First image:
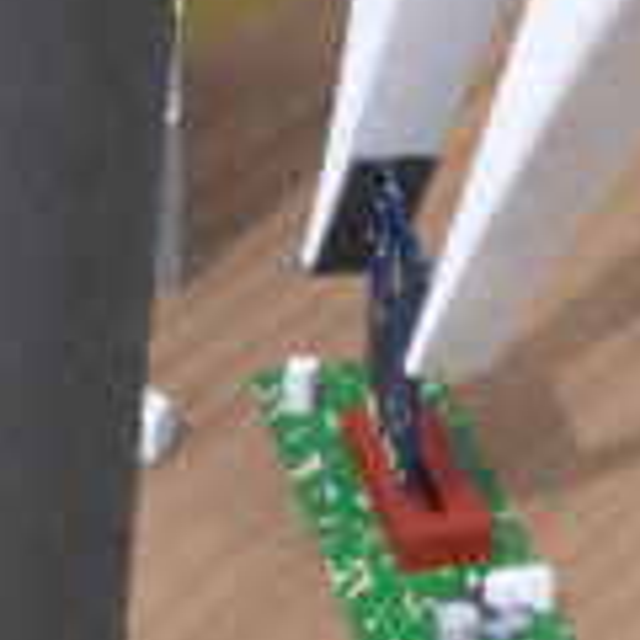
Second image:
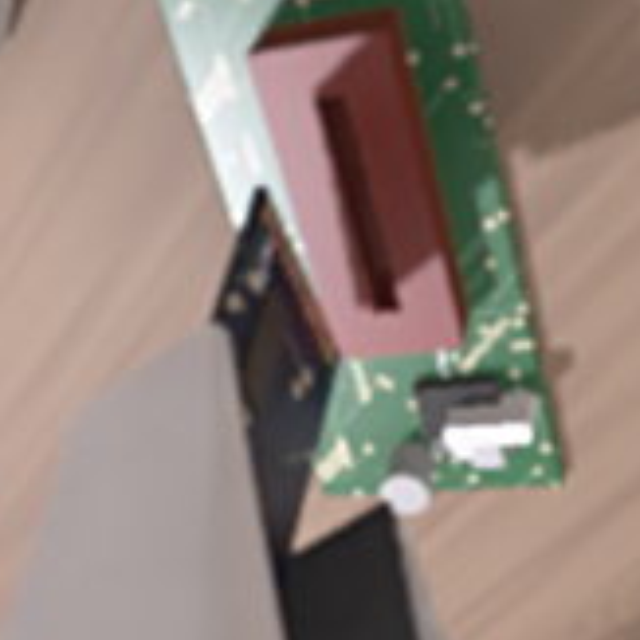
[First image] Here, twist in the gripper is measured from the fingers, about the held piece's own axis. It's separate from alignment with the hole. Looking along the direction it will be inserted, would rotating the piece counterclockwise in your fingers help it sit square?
Yes
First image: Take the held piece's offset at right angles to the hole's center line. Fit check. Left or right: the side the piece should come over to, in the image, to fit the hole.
Right
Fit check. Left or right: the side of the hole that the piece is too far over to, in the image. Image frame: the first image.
Left
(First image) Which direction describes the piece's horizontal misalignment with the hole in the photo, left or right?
Left
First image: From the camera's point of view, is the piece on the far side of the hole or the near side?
The near side
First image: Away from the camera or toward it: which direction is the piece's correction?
Away from the camera.
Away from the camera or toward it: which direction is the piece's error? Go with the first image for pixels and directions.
Toward the camera.
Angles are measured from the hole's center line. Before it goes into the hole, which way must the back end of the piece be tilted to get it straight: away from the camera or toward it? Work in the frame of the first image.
The back end must be tilted 10° away from the camera.
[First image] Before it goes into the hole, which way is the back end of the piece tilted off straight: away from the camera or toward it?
The back end is tilted 10° toward the camera.
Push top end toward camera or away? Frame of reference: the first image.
away
